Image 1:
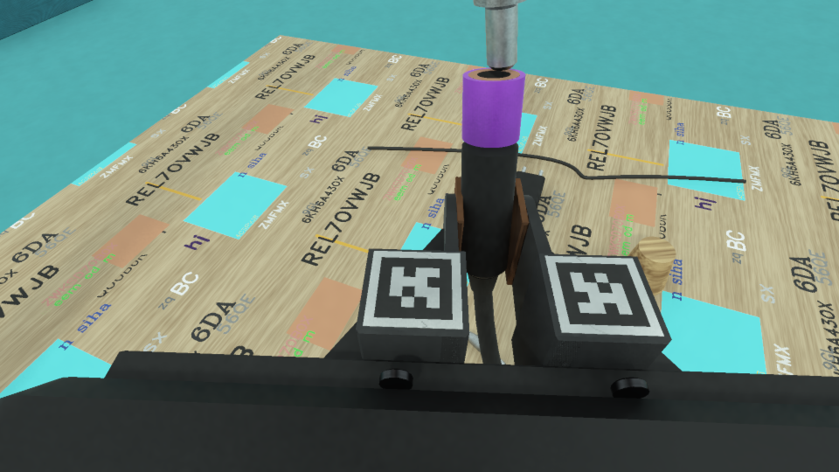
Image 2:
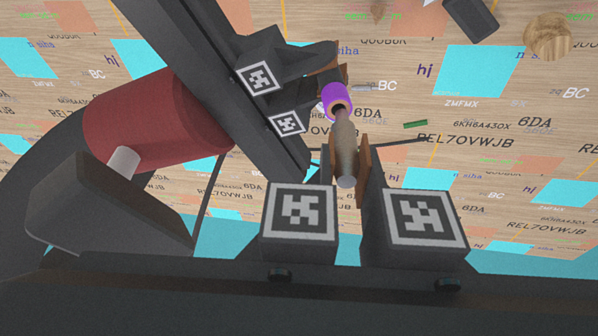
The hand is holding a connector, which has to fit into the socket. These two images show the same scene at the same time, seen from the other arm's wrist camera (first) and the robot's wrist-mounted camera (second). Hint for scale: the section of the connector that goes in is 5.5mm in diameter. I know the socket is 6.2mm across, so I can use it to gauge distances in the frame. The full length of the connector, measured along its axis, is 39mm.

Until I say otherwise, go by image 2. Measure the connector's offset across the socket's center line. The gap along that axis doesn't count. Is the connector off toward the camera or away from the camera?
away from the camera
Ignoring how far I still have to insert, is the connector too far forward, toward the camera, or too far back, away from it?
It's too far back.
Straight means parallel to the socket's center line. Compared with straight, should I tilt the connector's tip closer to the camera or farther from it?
Closer to the camera.
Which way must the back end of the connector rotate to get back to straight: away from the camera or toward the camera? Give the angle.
Away from the camera, 5°
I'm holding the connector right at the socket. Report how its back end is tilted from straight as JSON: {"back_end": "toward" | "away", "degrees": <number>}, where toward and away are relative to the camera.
{"back_end": "toward", "degrees": 5}
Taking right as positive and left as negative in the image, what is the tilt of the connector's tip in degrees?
6°
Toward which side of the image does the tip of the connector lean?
Right
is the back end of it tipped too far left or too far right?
left
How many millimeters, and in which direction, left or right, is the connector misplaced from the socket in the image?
0.8 mm, right
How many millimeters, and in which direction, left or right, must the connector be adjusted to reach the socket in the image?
0.8 mm, left
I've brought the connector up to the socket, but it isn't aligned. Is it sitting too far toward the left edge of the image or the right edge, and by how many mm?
The right edge, 0.8 mm
